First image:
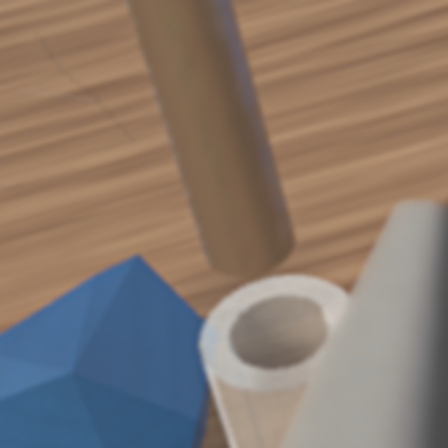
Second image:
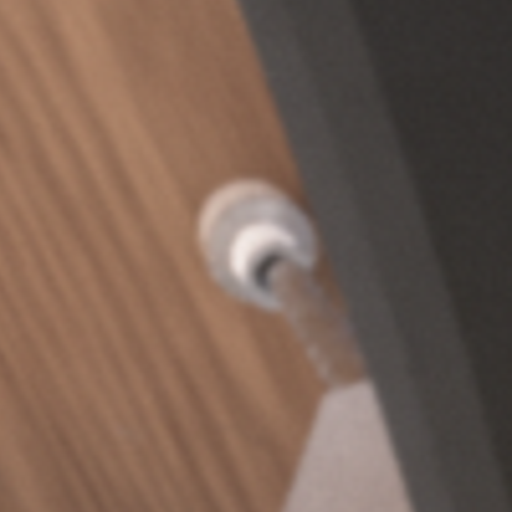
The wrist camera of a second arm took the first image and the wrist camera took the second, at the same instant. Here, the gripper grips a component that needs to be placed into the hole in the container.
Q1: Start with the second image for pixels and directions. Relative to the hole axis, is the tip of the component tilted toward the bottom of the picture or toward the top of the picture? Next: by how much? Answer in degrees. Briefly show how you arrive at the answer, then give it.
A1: Tip at [288, 278]
50 mm back along its center line: [320, 324]
If it were straight, that would be at [319, 327]
The difference has a component of 2.2 px toward the top of the picture
At about 5.53 px/mm, that's 2.2 / 5.53 = 0.4 mm
Its tail end leans asin(0.4 / 50) = 0° that way
=> 0 degrees
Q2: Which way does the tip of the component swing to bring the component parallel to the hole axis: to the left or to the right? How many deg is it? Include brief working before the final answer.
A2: Tip at [288, 278]
50 mm back along its center line: [320, 324]
If it were straight, that would be at [319, 327]
The difference has a component of 0.7 px to the right
At about 5.59 px/mm, that's 0.7 / 5.59 = 0.1 mm
Its tail end leans asin(0.1 / 50) = 0° that way
=> 0 degrees
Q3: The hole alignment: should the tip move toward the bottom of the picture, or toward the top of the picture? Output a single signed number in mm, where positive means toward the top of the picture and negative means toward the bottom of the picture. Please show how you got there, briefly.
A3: Tip at [288, 278], hole at [276, 275]
Gap along the axis ≈ 10.3 mm
Pushed straight in, it lands at [283, 270]
Its miss has a component of 5.0 px toward the top of the picture
Scale that way ≈ 4.38 px/mm
Offset = 5.0 / 4.38 = 1.1 mm
=> -1.1
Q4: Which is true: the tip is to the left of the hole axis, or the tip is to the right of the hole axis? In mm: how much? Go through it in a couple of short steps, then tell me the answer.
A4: Tip at [288, 278], hole at [276, 275]
Gap along the axis ≈ 10.3 mm
Pushed straight in, it lands at [283, 270]
Its miss has a component of 6.4 px to the right
Scale that way ≈ 4.42 px/mm
Offset = 6.4 / 4.42 = 1.4 mm
=> right, 1.4 mm
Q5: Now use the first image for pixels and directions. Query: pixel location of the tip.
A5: [250, 245]
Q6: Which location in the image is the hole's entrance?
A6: [279, 331]
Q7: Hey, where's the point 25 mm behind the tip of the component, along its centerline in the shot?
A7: [189, 35]
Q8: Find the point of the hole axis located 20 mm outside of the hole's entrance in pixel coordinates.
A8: [237, 179]
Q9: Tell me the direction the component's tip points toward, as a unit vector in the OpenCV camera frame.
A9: [0.09, 0.67, 0.74]
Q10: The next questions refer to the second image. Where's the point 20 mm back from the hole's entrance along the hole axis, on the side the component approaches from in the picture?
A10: [286, 291]
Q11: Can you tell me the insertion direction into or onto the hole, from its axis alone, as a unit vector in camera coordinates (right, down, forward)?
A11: [0.00, -0.32, 0.95]
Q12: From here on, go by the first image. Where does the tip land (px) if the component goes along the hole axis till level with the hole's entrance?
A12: [271, 320]
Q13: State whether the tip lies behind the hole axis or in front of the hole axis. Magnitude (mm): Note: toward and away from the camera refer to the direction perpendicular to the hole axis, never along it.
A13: behind, 1.8 mm
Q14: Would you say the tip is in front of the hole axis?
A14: no
